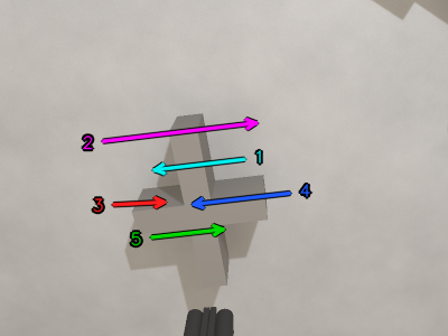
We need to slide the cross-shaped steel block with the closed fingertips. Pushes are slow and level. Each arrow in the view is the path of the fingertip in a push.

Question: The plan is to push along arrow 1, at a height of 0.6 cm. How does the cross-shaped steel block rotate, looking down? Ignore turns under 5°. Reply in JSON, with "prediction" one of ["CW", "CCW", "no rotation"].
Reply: {"prediction": "CCW"}
